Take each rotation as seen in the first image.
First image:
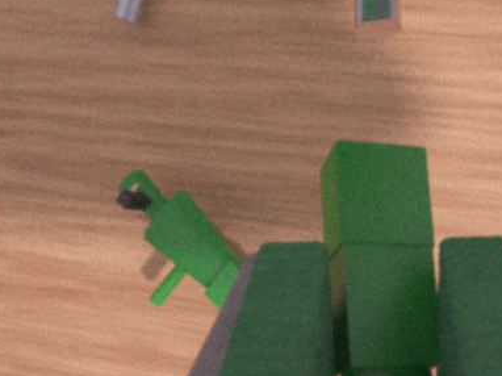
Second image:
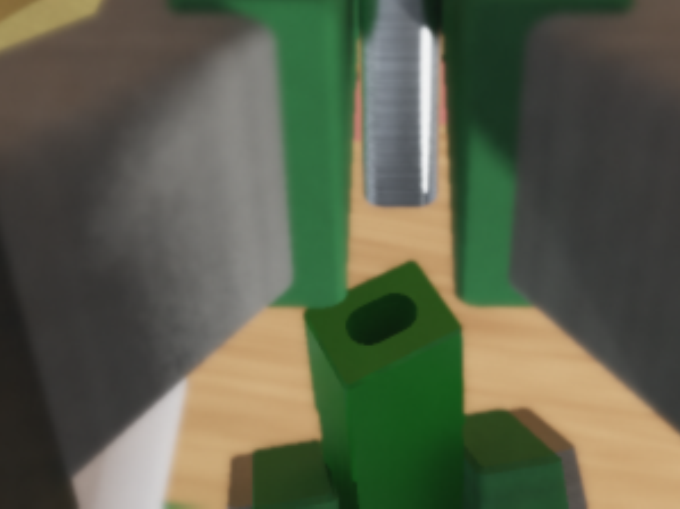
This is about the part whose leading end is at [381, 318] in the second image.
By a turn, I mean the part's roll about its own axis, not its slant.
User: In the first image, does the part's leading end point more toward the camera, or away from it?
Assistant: Away
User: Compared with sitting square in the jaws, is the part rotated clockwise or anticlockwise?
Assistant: Clockwise
